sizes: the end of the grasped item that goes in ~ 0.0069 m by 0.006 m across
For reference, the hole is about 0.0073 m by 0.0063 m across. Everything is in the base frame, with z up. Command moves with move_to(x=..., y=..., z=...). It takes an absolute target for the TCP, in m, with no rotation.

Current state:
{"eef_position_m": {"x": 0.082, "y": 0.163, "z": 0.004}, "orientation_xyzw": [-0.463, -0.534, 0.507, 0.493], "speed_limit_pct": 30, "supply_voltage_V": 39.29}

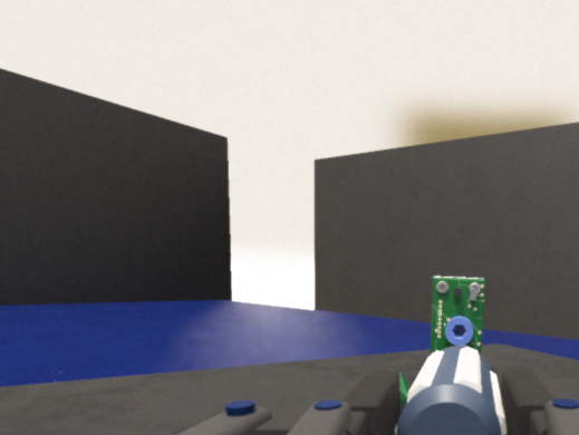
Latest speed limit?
30%
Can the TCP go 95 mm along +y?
move_to(x=0.082, y=0.258, z=0.004)
